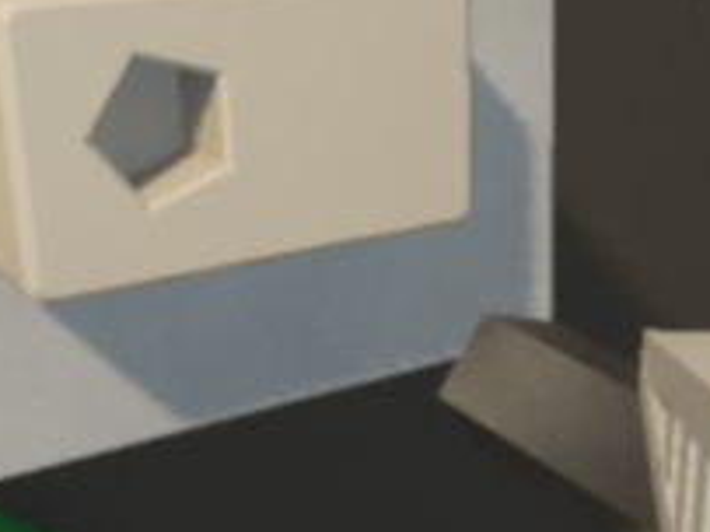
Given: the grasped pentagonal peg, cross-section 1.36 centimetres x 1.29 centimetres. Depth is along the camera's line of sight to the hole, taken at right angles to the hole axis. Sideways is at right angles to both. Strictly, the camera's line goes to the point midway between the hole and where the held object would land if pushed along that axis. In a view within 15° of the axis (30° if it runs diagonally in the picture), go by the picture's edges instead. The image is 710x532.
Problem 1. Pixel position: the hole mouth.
(166,130)
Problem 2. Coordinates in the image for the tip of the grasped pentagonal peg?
(499,375)
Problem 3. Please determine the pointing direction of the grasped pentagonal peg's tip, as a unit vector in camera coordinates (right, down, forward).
[-0.58, -0.31, 0.76]
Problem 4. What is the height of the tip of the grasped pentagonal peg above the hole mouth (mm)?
26
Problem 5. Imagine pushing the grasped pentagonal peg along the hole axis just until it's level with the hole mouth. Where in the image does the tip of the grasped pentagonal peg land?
(353,299)
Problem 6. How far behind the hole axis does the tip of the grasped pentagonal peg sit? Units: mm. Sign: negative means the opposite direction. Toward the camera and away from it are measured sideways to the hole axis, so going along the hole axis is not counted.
27
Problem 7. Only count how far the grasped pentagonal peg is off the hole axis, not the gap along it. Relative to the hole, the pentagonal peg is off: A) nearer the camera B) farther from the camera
B
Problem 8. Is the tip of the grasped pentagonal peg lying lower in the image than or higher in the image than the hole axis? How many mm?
7 mm lower
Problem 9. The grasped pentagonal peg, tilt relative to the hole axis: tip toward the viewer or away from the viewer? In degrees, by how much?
1 degree toward
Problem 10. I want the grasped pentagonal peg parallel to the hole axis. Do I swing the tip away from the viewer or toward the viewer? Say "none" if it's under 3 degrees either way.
none
